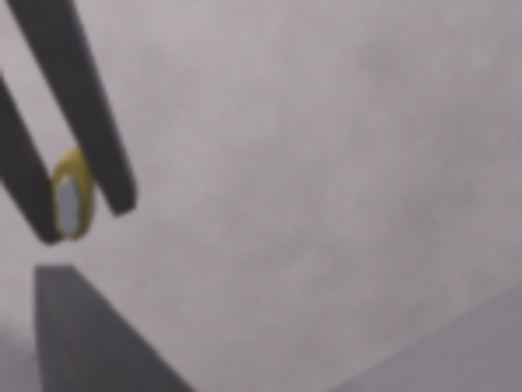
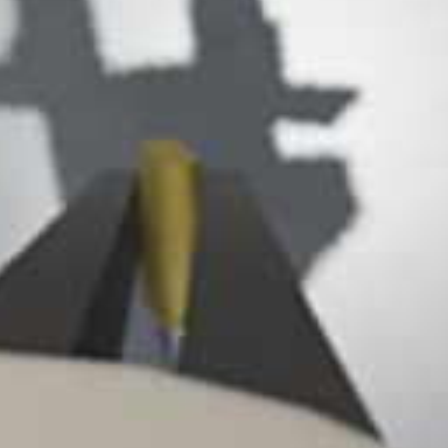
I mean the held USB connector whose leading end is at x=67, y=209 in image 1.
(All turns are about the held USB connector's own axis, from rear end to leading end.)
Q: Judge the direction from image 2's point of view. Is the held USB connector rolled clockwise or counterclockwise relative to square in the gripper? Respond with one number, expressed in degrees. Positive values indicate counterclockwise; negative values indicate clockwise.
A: 22
